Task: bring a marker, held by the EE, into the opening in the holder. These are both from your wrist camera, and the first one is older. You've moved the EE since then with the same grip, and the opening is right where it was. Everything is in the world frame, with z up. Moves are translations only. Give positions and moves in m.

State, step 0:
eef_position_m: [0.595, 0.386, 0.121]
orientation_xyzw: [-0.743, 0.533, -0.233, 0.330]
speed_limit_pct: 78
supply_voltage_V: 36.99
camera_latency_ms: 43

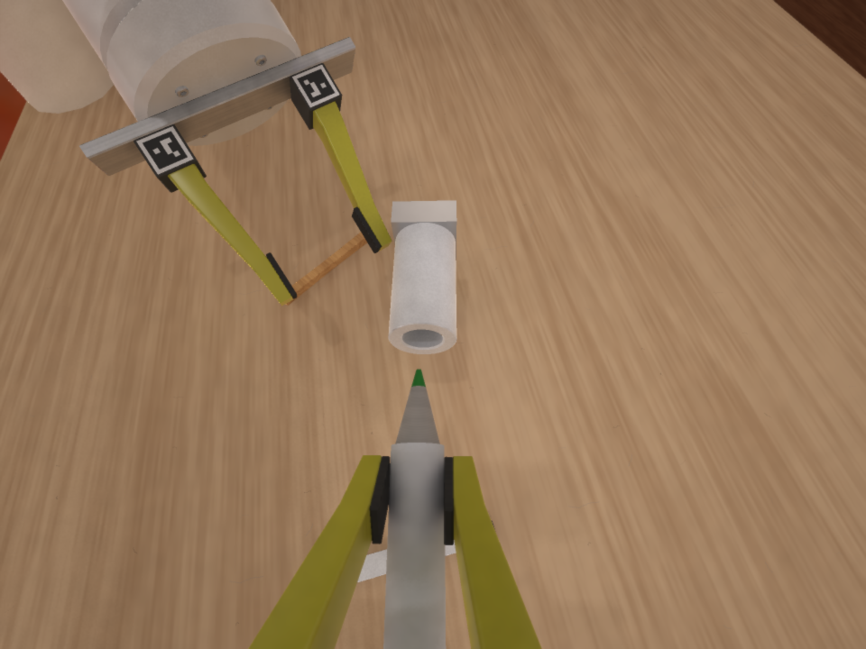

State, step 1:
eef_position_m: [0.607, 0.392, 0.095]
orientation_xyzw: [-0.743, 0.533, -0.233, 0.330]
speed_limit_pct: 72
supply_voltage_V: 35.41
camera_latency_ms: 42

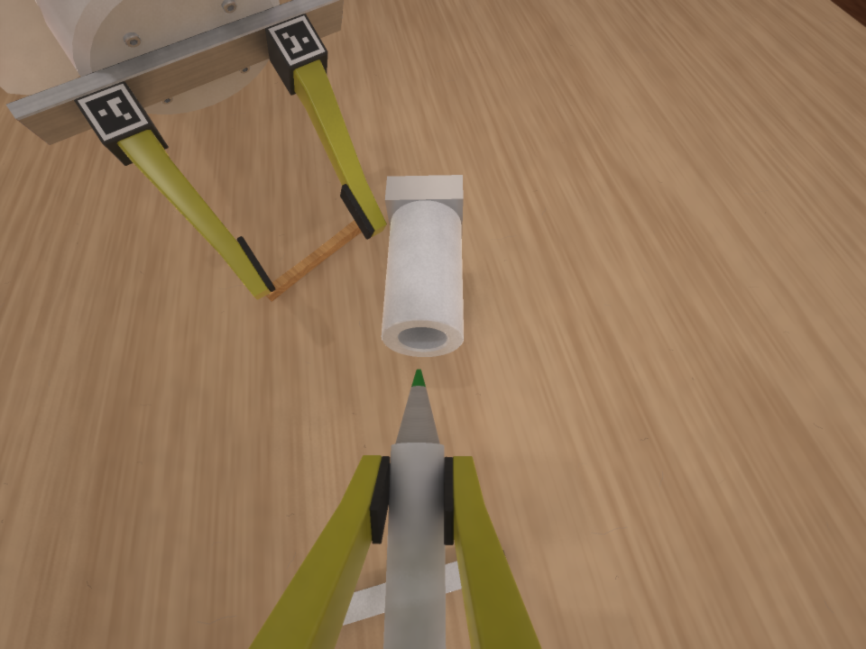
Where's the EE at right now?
[0.607, 0.392, 0.095]
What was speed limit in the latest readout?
72%
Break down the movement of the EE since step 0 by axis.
[0.012, 0.006, -0.026]
